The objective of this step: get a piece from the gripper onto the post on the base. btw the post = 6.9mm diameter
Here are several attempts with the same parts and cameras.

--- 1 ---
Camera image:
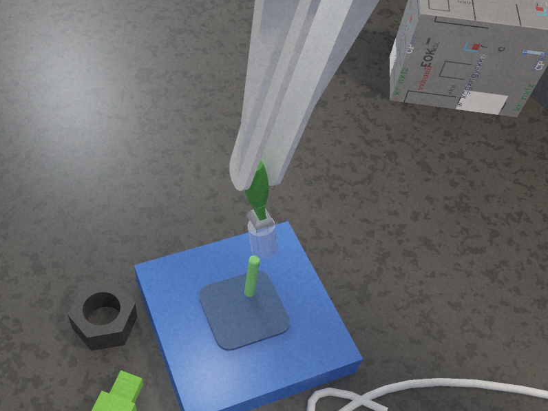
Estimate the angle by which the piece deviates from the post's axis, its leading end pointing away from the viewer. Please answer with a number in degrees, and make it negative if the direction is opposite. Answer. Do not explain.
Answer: -1
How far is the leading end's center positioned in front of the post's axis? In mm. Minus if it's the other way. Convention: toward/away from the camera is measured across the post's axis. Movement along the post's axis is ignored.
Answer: -1.3
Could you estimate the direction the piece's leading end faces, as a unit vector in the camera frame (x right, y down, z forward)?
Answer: [0.14, 0.62, 0.77]
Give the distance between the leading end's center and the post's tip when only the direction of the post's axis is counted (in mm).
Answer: 11.3

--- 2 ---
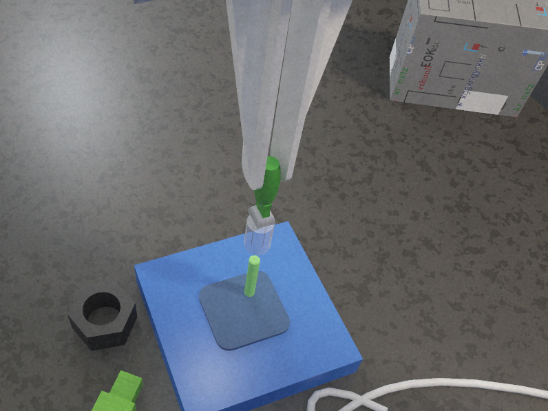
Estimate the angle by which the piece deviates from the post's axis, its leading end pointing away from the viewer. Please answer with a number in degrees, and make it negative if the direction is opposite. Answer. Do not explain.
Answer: 0
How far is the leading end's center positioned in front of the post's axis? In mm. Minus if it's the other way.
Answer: 0.0
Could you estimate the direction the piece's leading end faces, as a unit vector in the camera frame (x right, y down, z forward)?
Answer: [-0.04, 0.58, 0.81]
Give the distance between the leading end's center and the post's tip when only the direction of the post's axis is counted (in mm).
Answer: 16.4

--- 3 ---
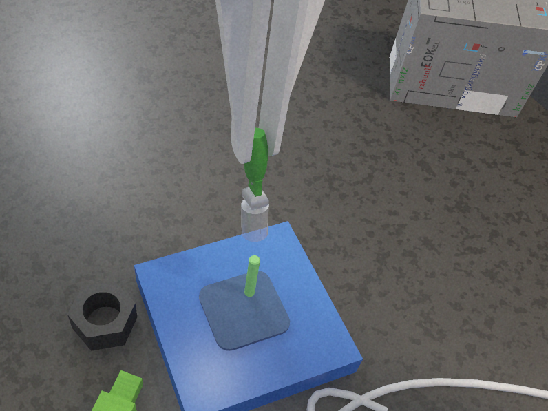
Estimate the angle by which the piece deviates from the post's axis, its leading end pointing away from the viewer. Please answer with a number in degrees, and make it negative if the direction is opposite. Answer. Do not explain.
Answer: -10
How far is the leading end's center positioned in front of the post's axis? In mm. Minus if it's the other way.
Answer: -6.1
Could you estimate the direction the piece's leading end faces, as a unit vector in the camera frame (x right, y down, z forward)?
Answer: [0.04, 0.72, 0.69]
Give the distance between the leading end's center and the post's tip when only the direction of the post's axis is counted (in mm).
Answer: 18.9

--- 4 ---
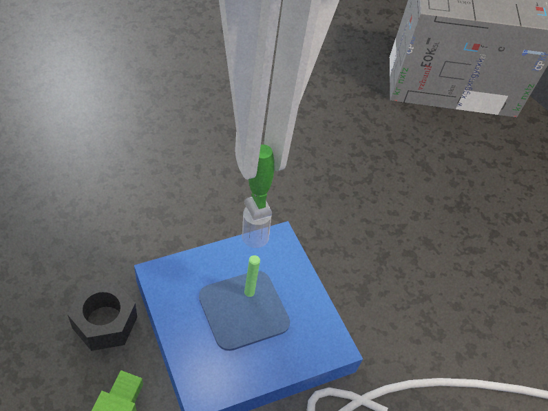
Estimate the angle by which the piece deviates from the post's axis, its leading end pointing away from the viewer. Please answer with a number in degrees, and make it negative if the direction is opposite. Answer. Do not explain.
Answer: -1
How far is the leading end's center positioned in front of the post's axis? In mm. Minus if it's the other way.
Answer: -0.3
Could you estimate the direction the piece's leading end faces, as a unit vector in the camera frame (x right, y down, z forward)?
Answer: [0.00, 0.60, 0.80]
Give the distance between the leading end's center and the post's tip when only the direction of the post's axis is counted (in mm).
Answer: 22.6

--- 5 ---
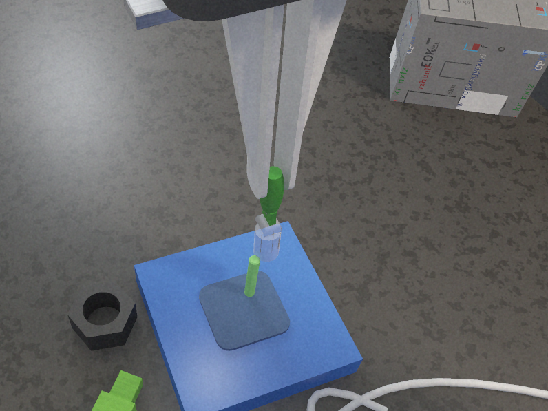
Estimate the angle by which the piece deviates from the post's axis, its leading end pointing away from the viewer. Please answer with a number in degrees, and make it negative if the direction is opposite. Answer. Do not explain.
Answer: -1
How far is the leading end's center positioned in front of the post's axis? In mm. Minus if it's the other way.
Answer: -6.7
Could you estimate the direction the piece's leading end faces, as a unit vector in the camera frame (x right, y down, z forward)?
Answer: [0.01, 0.61, 0.80]
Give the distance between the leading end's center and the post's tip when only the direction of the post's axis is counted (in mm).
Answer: 0.6

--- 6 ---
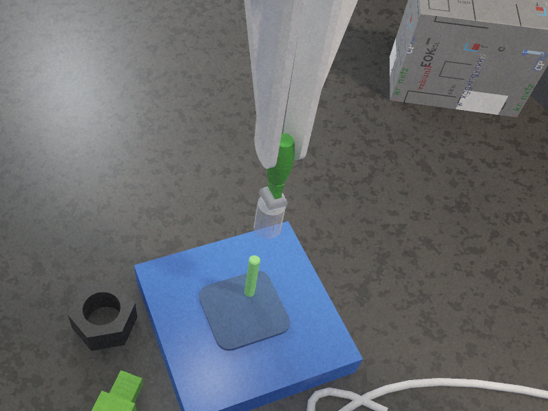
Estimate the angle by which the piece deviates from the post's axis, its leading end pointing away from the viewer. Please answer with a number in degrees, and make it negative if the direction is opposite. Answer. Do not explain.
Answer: -1
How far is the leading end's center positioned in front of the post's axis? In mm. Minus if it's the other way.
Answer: -4.1
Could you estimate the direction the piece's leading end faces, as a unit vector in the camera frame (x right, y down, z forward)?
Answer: [-0.05, 0.59, 0.80]
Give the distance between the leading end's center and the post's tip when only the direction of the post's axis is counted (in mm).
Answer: 28.0

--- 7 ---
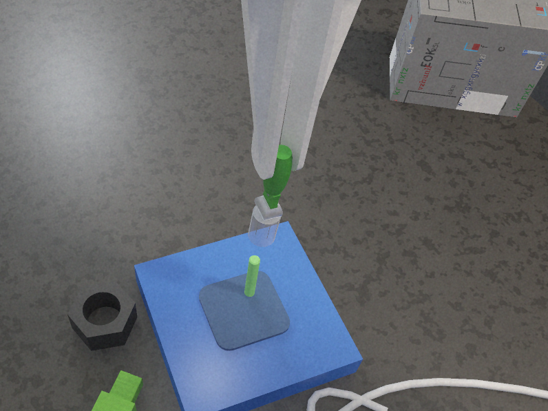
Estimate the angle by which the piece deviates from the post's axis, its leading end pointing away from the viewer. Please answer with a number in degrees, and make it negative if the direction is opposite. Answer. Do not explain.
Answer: 0
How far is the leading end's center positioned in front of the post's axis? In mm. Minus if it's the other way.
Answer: 1.1
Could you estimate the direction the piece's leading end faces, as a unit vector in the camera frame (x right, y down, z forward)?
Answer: [-0.08, 0.57, 0.82]
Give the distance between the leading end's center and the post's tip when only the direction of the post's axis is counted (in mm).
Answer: 27.0
